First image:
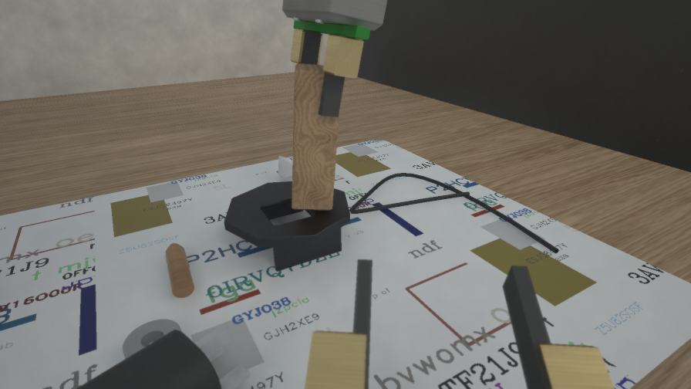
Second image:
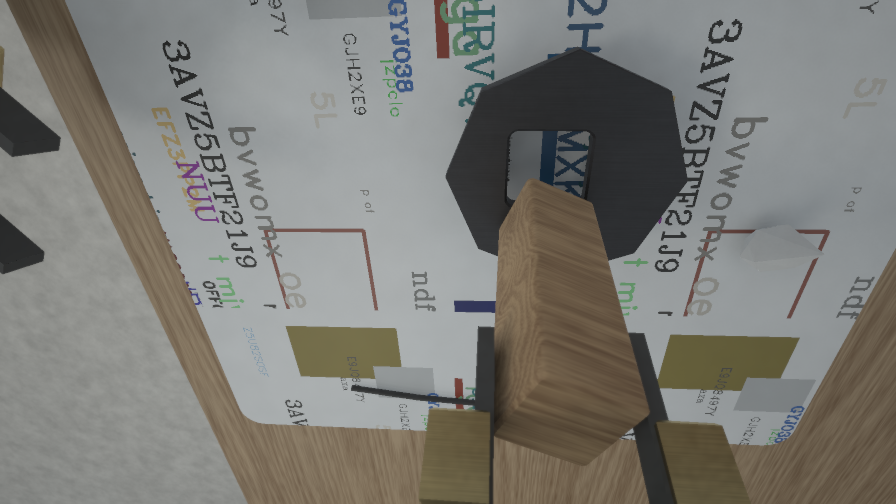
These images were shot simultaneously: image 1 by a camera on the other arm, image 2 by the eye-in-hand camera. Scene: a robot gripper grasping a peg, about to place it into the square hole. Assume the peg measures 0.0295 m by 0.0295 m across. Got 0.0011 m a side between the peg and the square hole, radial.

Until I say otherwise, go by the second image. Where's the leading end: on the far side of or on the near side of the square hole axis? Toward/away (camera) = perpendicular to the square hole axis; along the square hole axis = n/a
far side
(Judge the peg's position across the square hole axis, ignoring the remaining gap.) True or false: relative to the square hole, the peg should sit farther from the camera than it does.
False
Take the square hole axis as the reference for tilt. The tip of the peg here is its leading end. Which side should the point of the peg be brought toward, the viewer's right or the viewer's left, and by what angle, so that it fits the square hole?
The viewer's left, 3°
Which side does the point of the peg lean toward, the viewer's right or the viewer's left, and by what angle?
The viewer's right, 3°
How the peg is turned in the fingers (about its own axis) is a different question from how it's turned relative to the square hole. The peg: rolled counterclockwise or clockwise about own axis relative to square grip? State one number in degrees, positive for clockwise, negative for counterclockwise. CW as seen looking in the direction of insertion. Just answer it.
23
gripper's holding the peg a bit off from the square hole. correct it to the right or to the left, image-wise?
to the right
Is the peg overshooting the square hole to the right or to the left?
left
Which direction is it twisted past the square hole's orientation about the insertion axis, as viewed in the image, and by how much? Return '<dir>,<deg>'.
clockwise,23
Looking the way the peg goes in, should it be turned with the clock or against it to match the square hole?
Against it
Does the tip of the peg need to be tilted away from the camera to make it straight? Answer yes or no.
yes
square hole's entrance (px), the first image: (287, 210)
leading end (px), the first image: (311, 201)
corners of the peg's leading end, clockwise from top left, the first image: (293, 193), (328, 194), (330, 210), (293, 209)
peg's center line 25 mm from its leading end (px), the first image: (313, 170)
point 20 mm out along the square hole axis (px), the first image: (285, 185)
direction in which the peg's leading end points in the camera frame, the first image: [-0.08, 0.90, 0.43]
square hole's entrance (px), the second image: (548, 171)
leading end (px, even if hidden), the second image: (544, 217)
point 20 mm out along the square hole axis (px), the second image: (553, 191)
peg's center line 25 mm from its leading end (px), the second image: (548, 252)
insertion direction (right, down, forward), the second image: [0.08, -0.52, 0.85]
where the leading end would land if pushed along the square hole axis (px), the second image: (544, 215)
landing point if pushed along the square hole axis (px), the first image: (311, 204)
